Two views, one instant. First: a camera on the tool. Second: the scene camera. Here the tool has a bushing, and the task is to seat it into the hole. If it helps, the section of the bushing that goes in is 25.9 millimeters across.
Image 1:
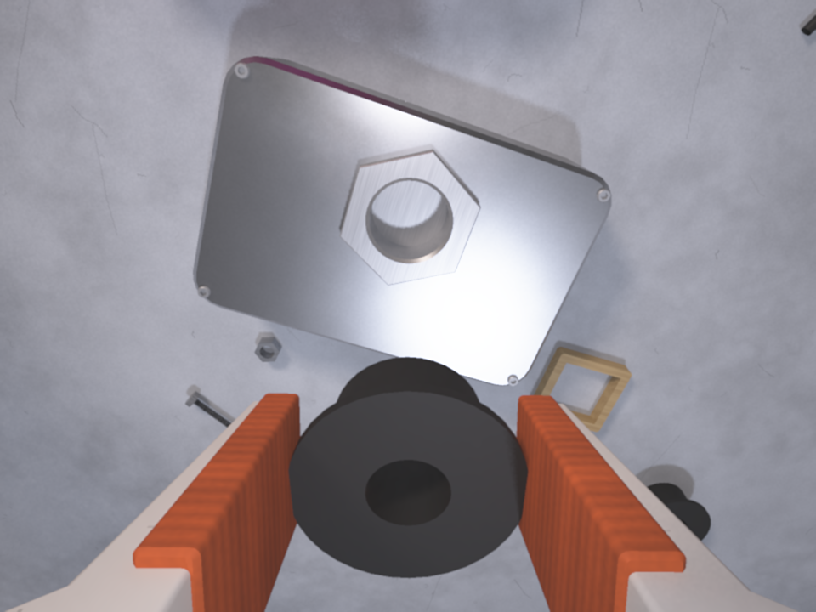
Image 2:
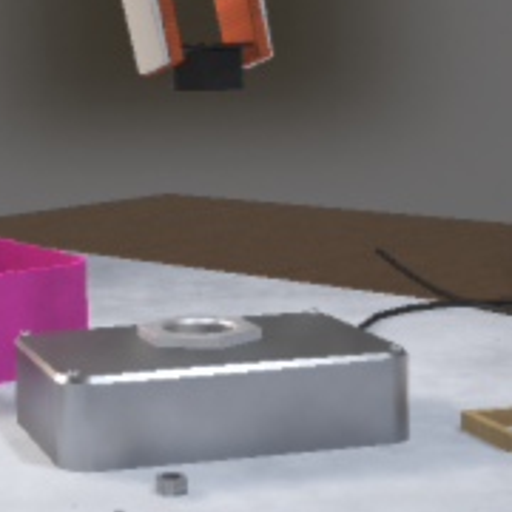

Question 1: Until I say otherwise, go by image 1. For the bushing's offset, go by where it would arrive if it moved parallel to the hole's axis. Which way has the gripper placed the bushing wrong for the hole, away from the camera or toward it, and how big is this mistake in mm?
Away from the camera, 11.1 mm.
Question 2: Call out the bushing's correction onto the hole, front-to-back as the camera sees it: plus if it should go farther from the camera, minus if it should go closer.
-11.1 mm
